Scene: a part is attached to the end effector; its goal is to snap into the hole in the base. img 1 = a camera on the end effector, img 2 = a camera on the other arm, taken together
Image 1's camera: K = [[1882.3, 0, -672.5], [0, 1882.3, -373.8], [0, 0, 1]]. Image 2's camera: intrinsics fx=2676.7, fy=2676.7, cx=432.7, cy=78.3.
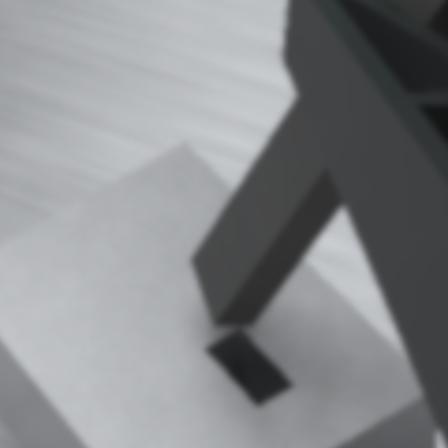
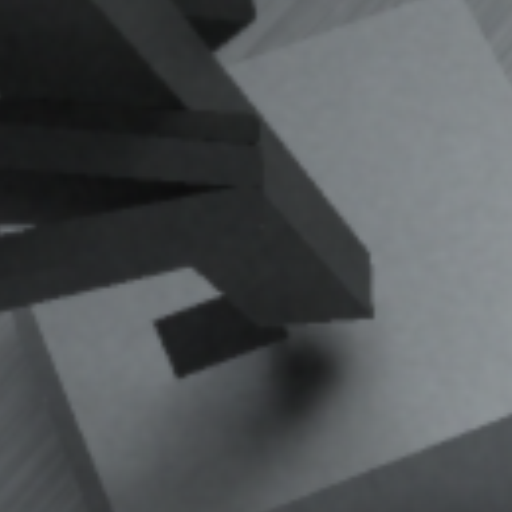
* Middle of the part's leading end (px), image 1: [220, 294]
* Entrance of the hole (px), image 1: [248, 366]
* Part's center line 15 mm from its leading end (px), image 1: [269, 222]
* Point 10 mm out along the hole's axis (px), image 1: [243, 309]
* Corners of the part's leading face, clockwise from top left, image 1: [188, 261], [228, 260], [252, 327], [211, 328]
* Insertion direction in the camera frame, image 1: [0.32, 0.77, 0.56]
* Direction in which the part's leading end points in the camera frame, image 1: [0.02, 0.70, 0.71]
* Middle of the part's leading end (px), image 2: [316, 291]
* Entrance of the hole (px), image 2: [220, 328]
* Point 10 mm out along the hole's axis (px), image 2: [210, 247]
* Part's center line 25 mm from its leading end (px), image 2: [228, 199]
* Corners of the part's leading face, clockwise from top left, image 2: [258, 264], [371, 254], [374, 319], [260, 328]
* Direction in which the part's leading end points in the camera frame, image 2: [0.14, 0.27, 0.95]
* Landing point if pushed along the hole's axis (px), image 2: [318, 319]
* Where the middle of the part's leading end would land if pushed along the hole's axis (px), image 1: [222, 313]
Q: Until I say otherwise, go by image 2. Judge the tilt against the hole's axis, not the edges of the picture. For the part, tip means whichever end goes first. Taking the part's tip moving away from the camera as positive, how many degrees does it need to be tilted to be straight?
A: -17°
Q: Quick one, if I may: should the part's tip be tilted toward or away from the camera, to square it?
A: Toward
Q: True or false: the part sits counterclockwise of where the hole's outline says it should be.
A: False.
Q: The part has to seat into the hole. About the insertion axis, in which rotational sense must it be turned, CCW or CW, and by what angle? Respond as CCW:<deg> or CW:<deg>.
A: CCW:22
